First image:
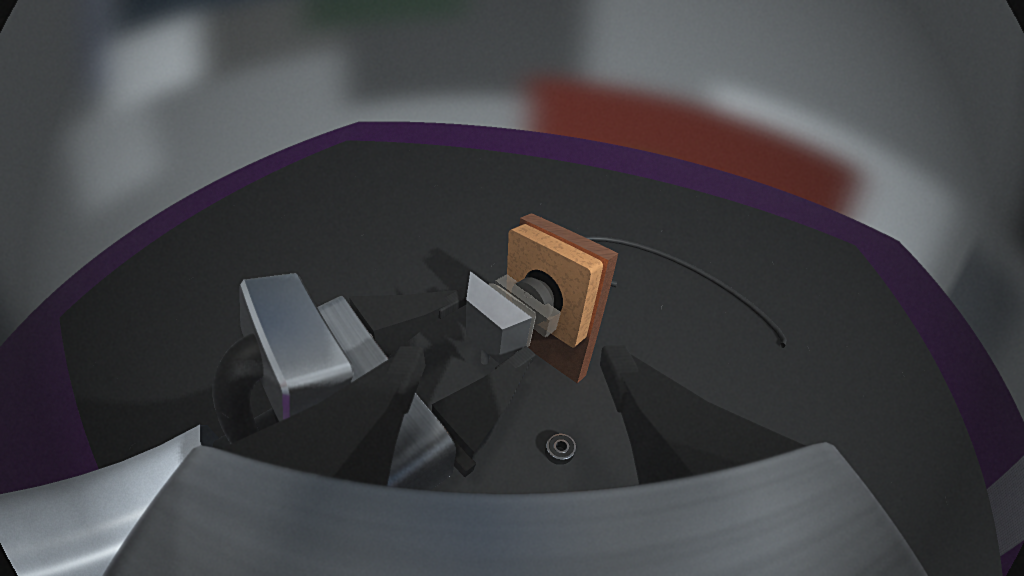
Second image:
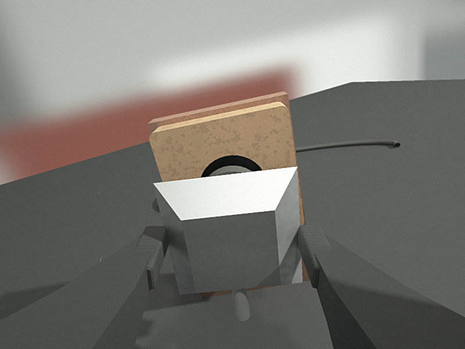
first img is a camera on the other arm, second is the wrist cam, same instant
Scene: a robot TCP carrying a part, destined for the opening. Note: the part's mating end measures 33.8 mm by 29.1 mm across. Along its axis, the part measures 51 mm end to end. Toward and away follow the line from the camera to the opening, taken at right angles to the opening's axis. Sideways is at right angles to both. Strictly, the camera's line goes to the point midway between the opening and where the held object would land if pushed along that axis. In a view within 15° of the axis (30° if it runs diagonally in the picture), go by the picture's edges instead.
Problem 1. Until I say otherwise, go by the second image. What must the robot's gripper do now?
Twist the part 5° counterclockwise, as seen from its back end. Then slide it straight in.
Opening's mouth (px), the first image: x=542, y=293
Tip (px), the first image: x=542, y=294
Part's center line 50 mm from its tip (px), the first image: x=484, y=330
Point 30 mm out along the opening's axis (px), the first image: x=509, y=314
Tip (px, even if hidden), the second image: x=232, y=189
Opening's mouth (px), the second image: x=233, y=187
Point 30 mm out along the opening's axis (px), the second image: x=233, y=218
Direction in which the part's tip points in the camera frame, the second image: [0.00, -0.36, 0.93]
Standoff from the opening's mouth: 0 mm
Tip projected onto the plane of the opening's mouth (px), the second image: x=232, y=189
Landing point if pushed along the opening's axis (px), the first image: x=542, y=294
